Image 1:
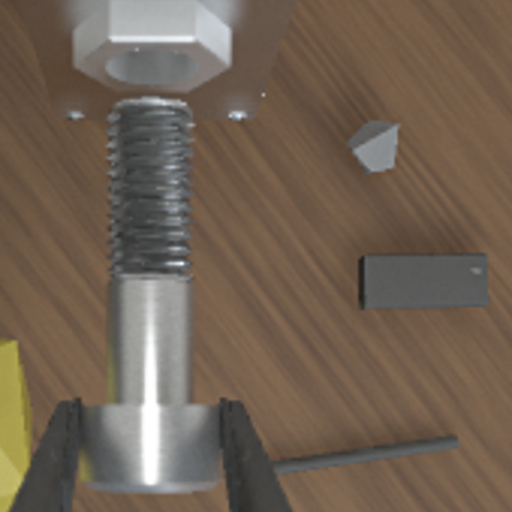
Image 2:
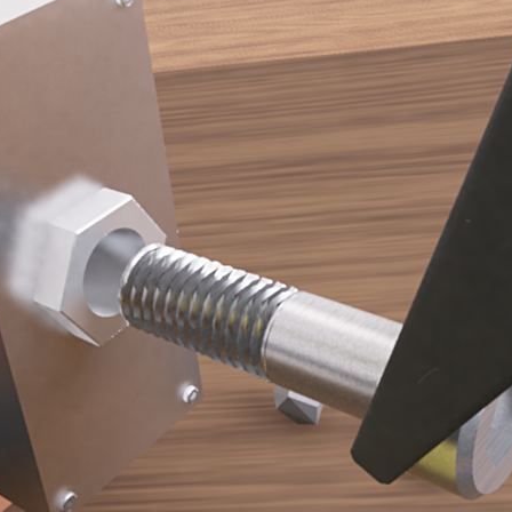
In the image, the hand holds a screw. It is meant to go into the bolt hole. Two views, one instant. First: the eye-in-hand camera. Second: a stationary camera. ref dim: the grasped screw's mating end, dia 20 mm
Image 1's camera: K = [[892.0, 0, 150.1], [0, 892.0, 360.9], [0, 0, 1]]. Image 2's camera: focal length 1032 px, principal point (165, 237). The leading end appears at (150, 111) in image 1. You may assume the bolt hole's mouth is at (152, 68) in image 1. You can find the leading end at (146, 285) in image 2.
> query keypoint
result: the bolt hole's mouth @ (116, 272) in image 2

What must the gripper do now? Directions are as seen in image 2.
It's lined up and straight, so guide it straight in.

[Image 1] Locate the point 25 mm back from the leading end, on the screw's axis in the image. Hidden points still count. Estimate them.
(150, 220)

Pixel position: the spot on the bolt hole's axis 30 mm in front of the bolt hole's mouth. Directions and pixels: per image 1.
(152, 198)

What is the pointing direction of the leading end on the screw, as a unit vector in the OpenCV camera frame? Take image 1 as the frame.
[0.00, -1.00, 0.06]

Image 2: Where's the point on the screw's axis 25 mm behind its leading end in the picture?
(235, 317)

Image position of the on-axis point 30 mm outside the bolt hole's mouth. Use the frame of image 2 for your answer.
(218, 310)

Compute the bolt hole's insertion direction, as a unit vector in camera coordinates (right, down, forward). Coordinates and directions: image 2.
[-0.74, -0.25, 0.62]

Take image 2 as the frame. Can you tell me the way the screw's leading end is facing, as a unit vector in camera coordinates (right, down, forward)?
[-0.74, -0.24, 0.62]

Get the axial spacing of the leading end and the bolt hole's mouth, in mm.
10

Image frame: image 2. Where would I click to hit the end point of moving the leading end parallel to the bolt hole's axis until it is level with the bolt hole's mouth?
(114, 272)

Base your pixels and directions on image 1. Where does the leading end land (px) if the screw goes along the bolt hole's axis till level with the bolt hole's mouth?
(150, 67)

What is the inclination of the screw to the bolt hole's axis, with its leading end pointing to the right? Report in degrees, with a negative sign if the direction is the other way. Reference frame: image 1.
0.0
